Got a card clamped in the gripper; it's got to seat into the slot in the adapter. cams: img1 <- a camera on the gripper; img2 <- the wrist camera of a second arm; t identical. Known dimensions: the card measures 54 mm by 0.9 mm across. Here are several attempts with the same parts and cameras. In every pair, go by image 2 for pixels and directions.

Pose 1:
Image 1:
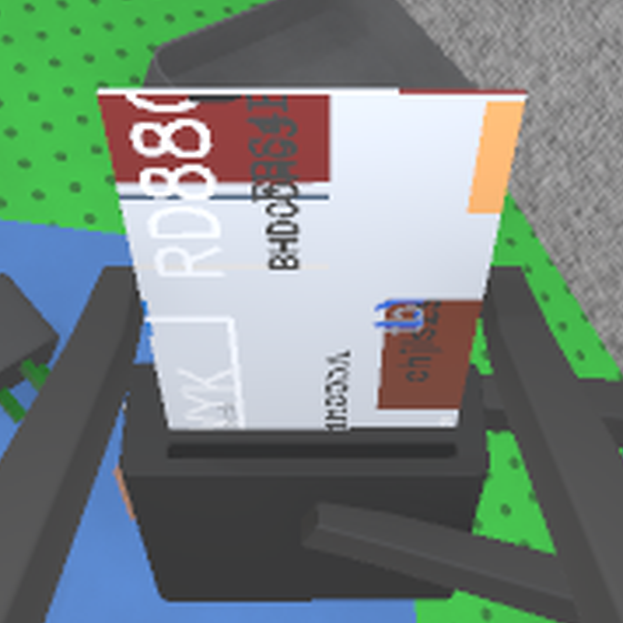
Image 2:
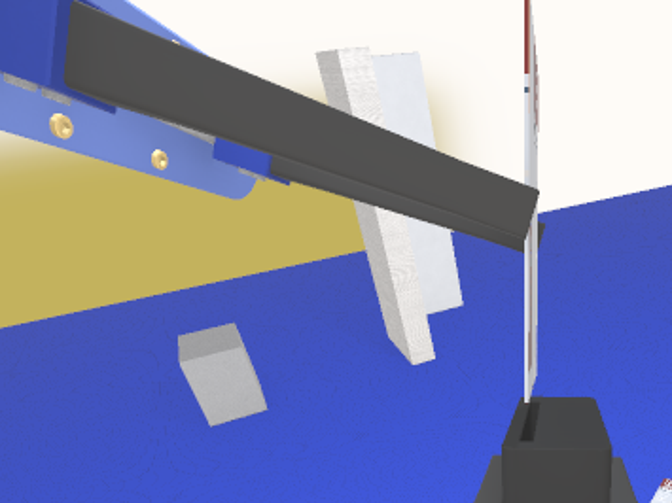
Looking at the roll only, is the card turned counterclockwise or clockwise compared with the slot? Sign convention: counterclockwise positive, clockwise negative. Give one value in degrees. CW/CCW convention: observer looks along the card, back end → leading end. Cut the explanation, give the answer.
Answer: 0.0

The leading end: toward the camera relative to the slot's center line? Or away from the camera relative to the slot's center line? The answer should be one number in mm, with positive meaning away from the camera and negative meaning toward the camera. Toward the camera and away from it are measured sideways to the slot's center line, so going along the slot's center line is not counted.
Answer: 0.0

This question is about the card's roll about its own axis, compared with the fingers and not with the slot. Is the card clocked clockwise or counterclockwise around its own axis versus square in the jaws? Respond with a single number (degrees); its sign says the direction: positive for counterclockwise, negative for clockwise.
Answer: 0.0

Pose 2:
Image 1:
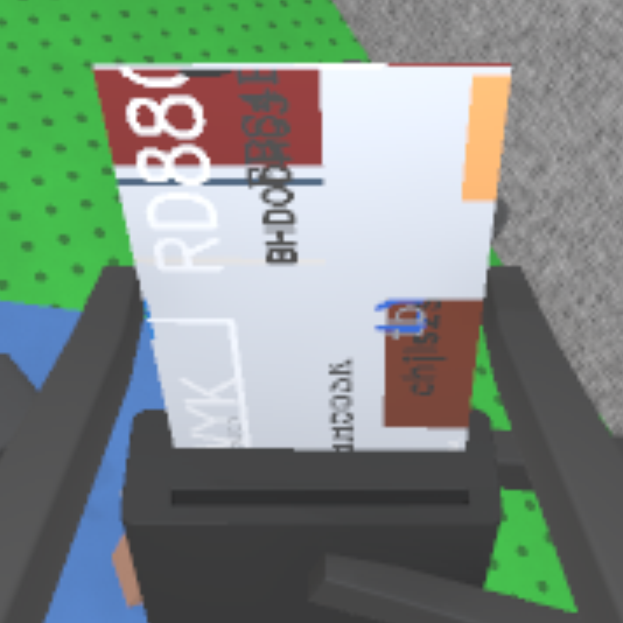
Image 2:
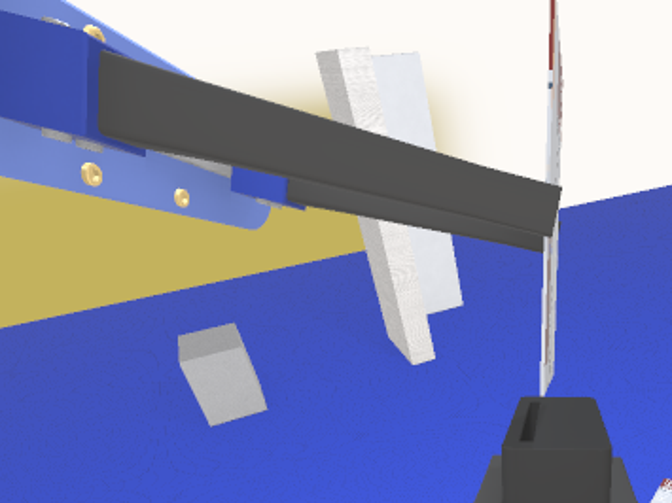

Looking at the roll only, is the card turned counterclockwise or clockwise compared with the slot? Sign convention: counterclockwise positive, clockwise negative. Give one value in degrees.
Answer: -2.0

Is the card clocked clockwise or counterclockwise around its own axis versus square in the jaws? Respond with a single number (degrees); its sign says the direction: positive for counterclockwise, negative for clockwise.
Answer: -2.1

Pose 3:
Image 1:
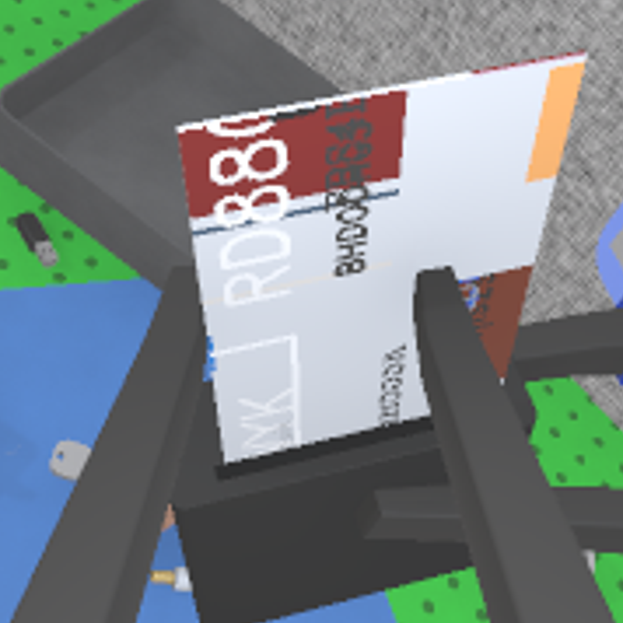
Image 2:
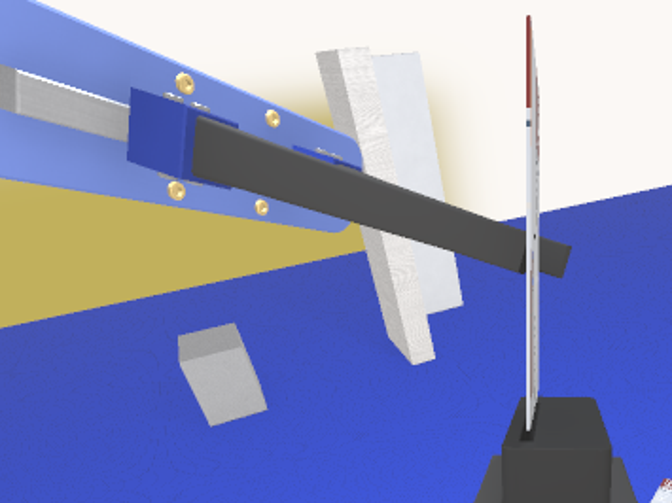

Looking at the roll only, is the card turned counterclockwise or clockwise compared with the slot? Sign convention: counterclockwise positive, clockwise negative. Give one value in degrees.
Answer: 0.0

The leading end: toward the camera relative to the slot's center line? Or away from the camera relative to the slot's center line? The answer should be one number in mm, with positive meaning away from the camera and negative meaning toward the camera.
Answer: -0.7

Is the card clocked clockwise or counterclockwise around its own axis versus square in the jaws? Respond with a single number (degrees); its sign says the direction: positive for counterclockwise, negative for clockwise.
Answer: 14.8

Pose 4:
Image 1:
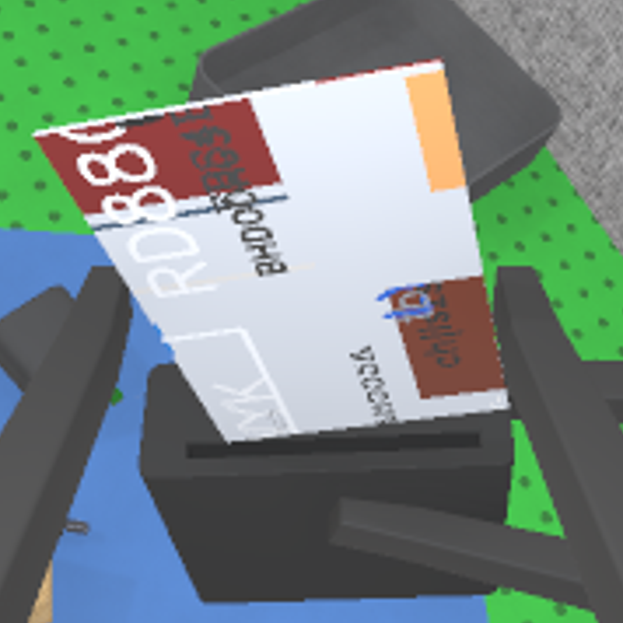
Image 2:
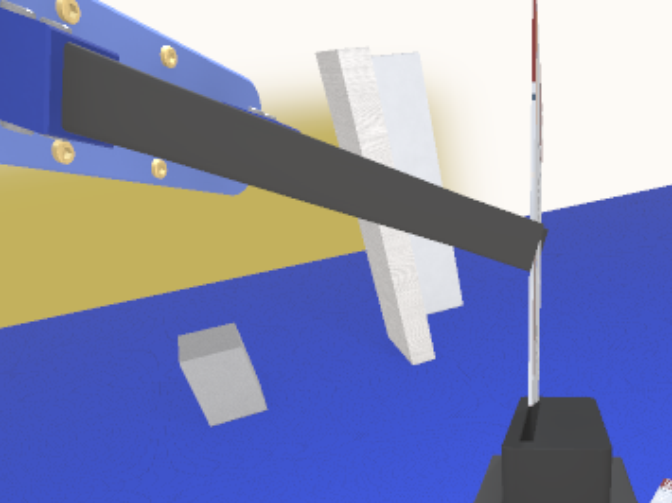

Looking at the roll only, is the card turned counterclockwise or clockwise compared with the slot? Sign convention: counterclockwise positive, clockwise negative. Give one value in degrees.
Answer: 0.2

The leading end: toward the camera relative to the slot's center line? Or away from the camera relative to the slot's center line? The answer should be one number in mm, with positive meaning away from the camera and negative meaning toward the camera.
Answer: -6.6

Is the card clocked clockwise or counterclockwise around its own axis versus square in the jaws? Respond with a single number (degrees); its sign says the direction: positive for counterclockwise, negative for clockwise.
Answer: 0.0

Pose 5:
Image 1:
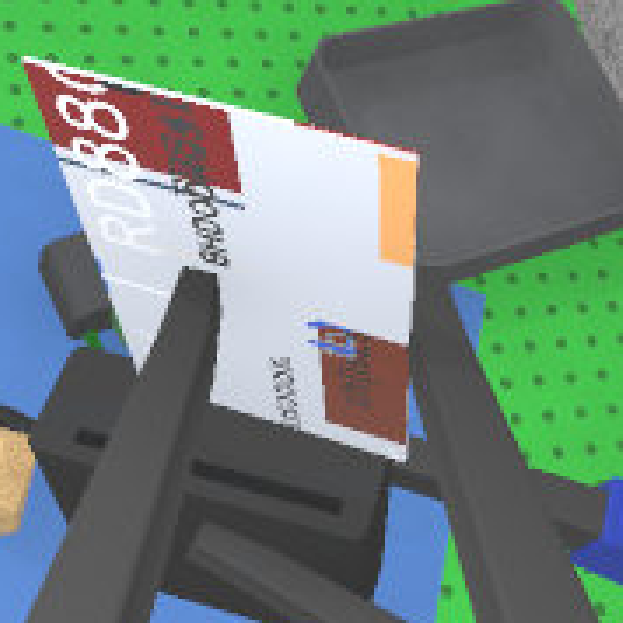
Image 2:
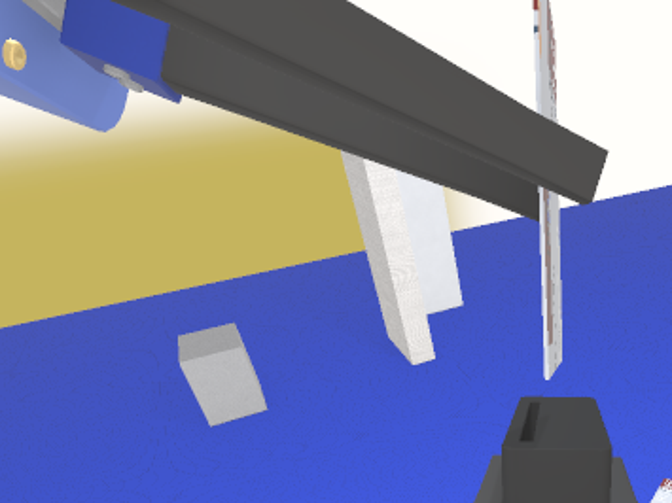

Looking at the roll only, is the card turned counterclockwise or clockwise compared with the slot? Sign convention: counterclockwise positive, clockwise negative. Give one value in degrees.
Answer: -3.4

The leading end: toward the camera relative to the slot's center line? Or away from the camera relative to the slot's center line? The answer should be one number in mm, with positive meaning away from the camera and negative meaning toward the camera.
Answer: -12.3

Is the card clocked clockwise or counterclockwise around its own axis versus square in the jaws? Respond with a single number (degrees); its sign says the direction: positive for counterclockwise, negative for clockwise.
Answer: -20.4
